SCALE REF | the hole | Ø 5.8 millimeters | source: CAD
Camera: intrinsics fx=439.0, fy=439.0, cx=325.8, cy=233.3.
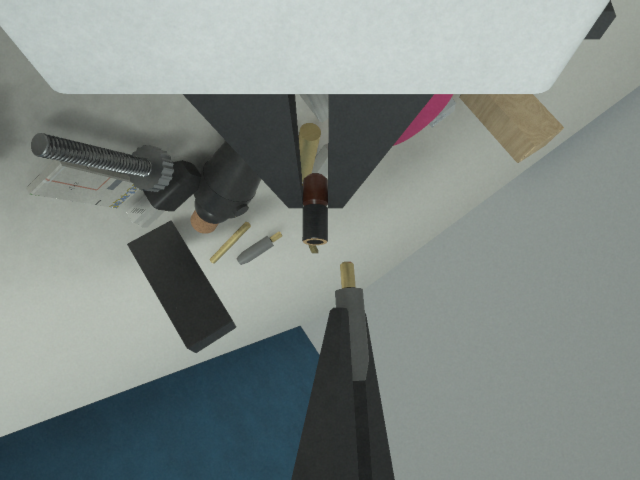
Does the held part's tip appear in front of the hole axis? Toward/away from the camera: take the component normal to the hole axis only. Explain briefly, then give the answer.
Leading end at (346, 262), hole at (315, 242)
Gap along the axis ≈ 0.8 mm
Pushed straight in, it lands at (346, 260)
Its miss has a component of 18.6 px away from the viewer
Scale that way ≈ 0.71 px/mm
Offset = 18.6 / 0.71 = 26.2 mm
=> no
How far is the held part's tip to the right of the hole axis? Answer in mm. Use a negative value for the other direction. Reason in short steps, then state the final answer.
Leading end at (346, 262), hole at (315, 242)
Gap along the axis ≈ 0.8 mm
Pushed straight in, it lands at (346, 260)
Its miss has a component of 31.3 px to the right
Scale that way ≈ 2.76 px/mm
Offset = 31.3 / 2.76 = 11.3 mm
=> 11.3
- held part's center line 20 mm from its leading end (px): (350, 314)
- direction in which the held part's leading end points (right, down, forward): [-0.06, -0.95, 0.30]
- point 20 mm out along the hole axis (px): (314, 301)
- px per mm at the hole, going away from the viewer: 0.8
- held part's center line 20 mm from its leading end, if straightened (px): (347, 314)
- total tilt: 4°
